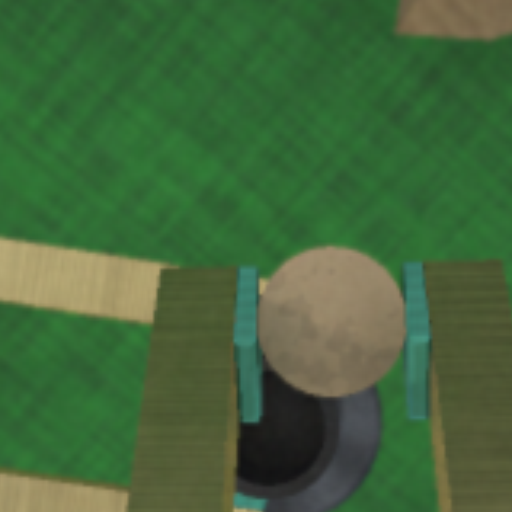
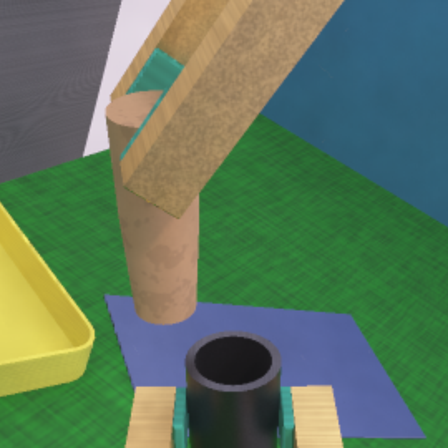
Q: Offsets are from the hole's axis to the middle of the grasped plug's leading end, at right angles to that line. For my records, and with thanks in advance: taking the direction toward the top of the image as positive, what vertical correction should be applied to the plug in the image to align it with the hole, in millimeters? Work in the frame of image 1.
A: -12.6 mm
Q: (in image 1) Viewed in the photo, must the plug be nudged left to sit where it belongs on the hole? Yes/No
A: Yes
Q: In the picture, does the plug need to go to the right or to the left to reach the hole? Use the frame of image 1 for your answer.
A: It needs to go to the left.
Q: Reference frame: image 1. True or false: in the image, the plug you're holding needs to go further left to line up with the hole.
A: True
